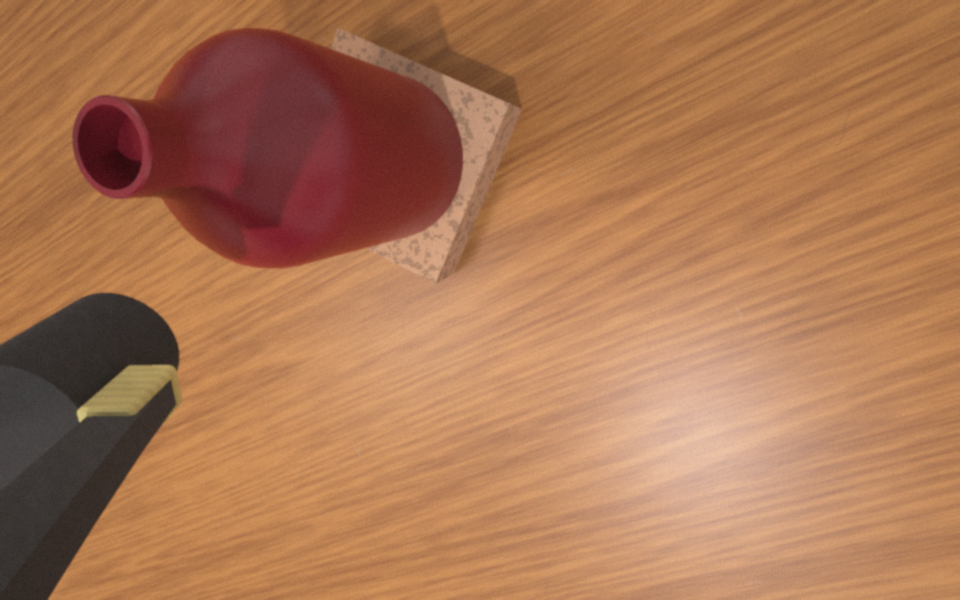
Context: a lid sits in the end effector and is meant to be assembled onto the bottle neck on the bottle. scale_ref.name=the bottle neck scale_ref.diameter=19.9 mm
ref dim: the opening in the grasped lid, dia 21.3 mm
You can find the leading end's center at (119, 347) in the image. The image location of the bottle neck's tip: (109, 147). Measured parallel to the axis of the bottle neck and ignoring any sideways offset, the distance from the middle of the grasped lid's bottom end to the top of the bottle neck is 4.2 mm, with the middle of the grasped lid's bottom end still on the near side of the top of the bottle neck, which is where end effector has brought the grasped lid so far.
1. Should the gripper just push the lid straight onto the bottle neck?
No. Tilt the lid's rear end 11 deg up in the image and 17 deg farther from the camera, pivoting on its leading end. Shift the lid 39.2 mm up in the image and 5.6 mm closer to the camera. Then push it straight on.
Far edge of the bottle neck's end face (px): (73, 155)
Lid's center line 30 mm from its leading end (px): (13, 431)
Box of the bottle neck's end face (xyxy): [70, 94, 149, 199]
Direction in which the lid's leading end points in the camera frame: [-0.03, -0.36, 0.93]
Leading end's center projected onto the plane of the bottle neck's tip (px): (137, 341)
